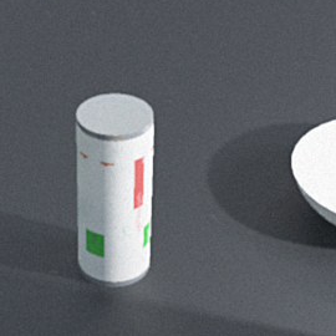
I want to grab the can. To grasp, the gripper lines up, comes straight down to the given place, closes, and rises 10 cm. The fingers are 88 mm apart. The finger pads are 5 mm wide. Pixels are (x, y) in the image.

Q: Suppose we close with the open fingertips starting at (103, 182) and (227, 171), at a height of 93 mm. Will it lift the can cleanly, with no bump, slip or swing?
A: No
